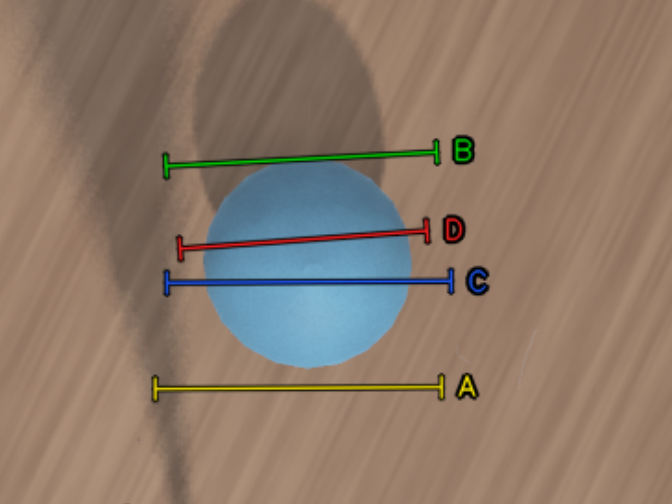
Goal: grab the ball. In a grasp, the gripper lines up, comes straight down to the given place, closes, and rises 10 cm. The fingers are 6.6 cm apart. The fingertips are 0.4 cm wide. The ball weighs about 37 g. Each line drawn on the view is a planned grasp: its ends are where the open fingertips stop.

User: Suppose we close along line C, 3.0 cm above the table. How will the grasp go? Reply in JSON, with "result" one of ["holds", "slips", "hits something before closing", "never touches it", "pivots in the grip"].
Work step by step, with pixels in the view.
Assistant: Open fingertips: (166, 282) and (451, 281)
Way in: clear.
The fingers overlap it by 1.9 cm from their tips.
Width at the pads: 4.6 cm
Once gripped, the pads press on it about 15° from head-on.
Weight: about 37 g
Center of mass: (307, 261), 0.4 cm horizontally from the middle of where it's gripped
The pads can hold that.
Answer: {"result": "holds"}
